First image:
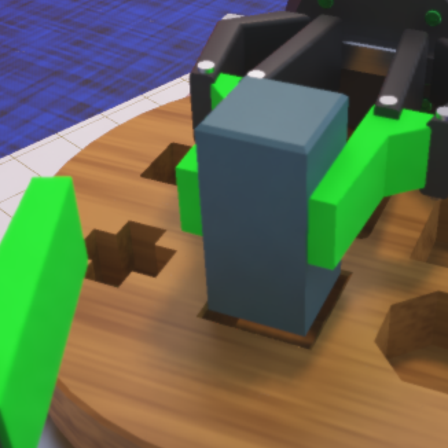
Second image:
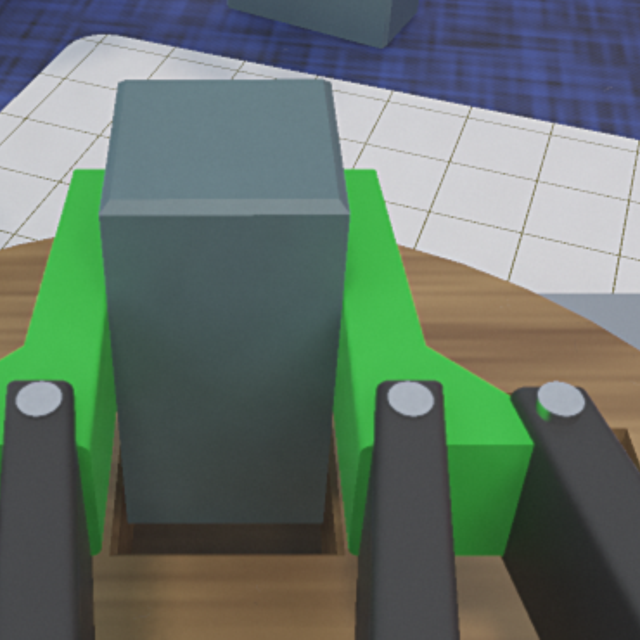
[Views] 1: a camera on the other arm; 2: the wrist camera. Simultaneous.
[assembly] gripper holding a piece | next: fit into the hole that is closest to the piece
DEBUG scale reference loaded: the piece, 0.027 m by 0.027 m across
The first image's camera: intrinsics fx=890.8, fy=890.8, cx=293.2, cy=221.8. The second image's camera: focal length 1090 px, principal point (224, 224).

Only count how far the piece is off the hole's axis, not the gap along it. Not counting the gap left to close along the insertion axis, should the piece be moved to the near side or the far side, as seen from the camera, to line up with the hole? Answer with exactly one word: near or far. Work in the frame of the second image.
near
